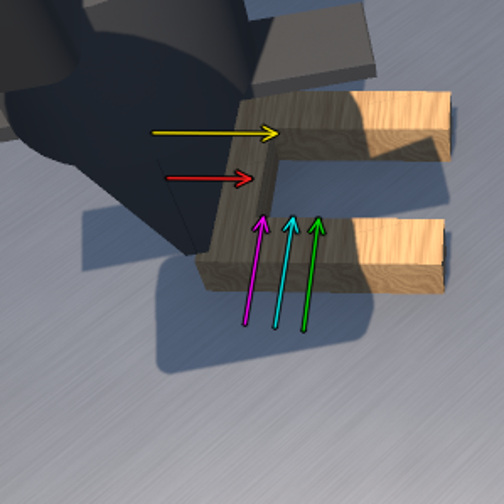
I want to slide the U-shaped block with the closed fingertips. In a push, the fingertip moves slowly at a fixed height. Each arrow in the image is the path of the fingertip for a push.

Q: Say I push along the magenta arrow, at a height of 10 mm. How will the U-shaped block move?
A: It slides, and turns clockwise by about 15° (seen from above).
